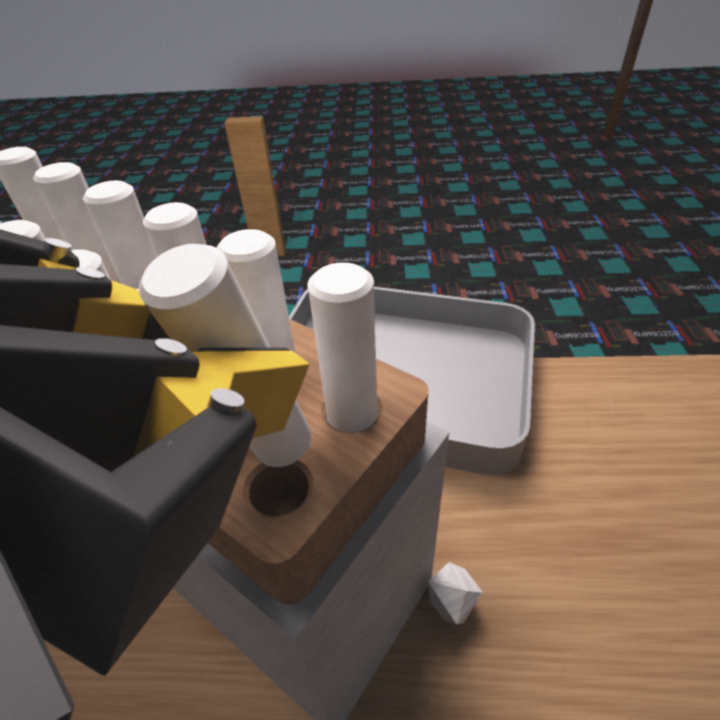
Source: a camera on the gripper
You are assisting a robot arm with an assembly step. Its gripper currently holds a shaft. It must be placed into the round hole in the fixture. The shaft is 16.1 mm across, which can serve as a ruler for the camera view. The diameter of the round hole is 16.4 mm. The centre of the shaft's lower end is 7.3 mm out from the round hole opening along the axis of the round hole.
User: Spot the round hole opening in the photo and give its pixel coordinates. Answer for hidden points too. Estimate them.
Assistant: [278, 485]
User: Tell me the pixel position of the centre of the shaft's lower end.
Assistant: [283, 442]
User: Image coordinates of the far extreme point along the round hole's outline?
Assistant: [272, 462]
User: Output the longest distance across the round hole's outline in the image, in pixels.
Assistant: 62 px
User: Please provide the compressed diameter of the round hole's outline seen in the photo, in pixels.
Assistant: 50 px
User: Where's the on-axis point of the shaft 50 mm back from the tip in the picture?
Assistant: [210, 320]
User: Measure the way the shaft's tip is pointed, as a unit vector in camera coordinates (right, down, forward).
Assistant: [0.17, 0.60, 0.78]
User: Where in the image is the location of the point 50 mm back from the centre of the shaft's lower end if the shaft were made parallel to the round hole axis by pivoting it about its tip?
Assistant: [246, 291]
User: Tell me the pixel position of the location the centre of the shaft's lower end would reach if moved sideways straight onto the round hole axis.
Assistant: [273, 470]
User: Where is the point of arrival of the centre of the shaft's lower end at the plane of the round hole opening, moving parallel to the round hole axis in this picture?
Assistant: [287, 458]
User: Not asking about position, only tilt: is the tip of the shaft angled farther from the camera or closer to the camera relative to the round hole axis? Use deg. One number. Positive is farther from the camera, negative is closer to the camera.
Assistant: 7
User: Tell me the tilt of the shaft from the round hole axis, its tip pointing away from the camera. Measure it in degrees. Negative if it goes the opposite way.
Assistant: 7
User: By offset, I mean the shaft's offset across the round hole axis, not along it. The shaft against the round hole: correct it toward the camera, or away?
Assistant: toward the camera
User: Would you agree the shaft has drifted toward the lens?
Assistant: No
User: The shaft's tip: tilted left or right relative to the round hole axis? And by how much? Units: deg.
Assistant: right, 9°
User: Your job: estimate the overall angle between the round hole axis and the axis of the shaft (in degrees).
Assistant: 12°
